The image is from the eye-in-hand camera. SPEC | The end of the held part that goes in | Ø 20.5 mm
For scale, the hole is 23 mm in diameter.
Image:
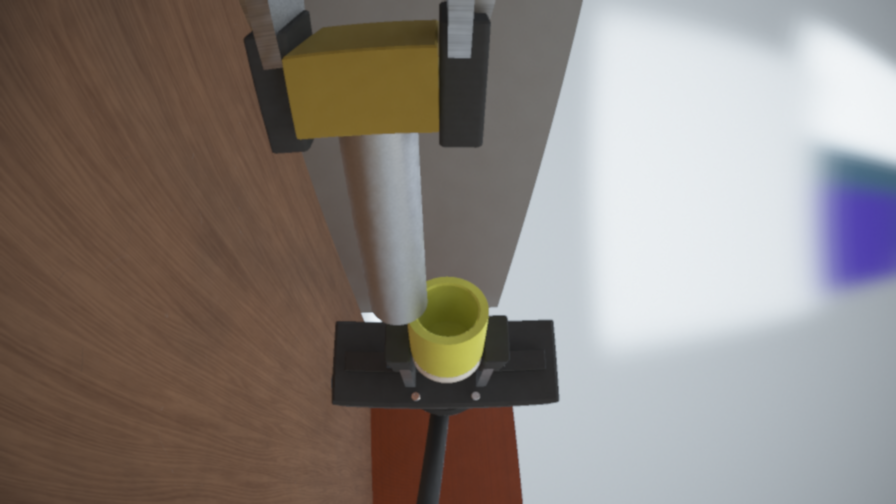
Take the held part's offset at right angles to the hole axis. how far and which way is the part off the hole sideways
17.5 mm left

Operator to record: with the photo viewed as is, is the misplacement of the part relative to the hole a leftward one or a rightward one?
Leftward

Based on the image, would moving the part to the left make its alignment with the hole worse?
Yes

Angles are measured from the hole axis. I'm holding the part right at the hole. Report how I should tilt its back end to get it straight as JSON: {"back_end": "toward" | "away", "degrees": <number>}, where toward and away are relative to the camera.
{"back_end": "toward", "degrees": 5.2}
